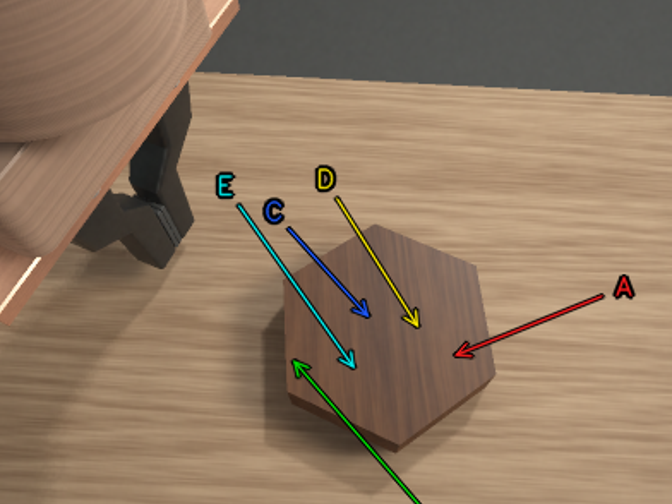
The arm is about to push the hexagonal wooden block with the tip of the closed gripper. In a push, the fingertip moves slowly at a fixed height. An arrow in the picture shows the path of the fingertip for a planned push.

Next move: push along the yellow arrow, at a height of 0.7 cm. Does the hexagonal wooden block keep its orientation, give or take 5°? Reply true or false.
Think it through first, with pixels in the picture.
The push goes from [337, 198] to [417, 325].
In the picture, it goes mostly down.
The center of mass is at [384, 333].
The push's line passes right of the center of mass.
Pushing down, right of the center of mass, turns it clockwise.
Answer: false
